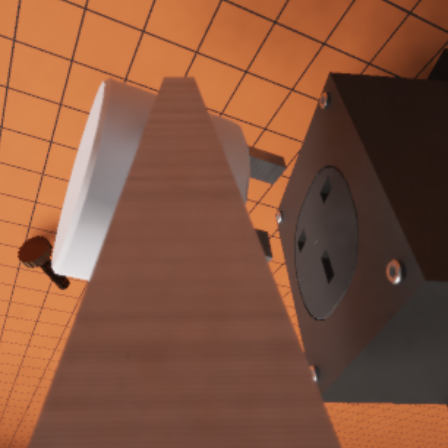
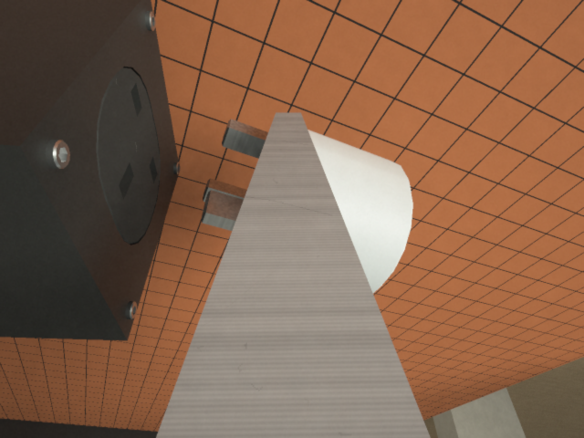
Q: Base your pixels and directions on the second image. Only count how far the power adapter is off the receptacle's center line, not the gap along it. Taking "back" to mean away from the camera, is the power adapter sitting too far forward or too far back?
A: too far back

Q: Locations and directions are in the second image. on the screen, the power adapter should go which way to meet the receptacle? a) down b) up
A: b

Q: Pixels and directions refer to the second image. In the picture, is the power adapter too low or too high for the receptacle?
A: It's too low in the picture.

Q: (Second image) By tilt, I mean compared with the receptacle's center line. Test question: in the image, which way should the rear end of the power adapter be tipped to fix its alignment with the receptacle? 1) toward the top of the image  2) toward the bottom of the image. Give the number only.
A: 1

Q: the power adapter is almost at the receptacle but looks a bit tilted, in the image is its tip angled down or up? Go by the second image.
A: its tip is angled up.

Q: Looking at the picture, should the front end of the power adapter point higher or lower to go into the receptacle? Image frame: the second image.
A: lower

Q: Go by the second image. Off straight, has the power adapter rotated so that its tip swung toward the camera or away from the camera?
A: Toward the camera

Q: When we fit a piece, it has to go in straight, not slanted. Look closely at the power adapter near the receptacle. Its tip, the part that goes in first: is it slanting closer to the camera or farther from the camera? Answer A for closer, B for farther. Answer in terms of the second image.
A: A

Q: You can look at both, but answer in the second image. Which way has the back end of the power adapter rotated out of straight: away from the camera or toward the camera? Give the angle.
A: Away from the camera, 12°
